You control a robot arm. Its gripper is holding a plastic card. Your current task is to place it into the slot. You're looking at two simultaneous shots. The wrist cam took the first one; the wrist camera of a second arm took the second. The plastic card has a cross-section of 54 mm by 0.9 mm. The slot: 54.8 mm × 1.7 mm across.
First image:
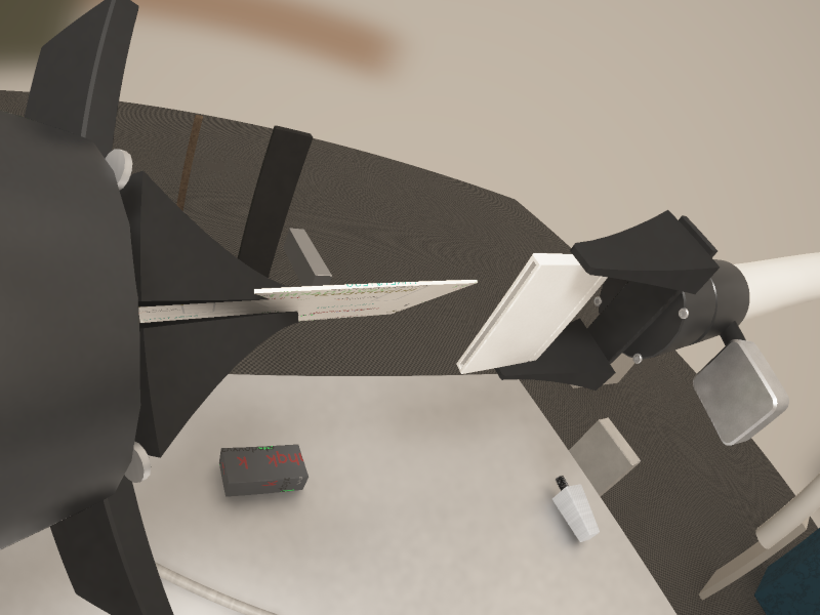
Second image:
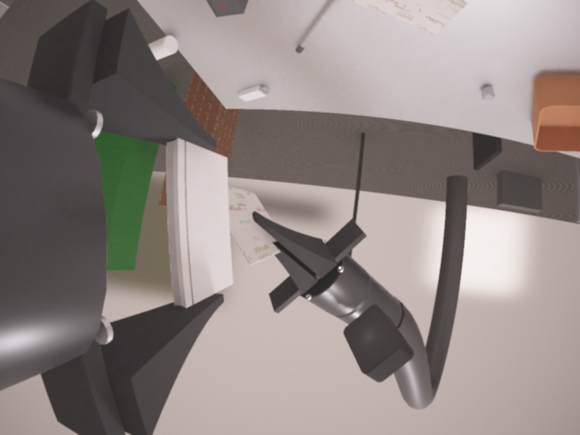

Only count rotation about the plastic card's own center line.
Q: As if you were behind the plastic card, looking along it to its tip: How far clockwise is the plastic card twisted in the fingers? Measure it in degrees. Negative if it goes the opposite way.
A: -9
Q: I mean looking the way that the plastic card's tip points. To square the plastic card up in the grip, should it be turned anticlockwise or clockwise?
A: Clockwise
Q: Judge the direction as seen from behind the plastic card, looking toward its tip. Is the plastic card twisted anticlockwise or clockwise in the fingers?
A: Anticlockwise
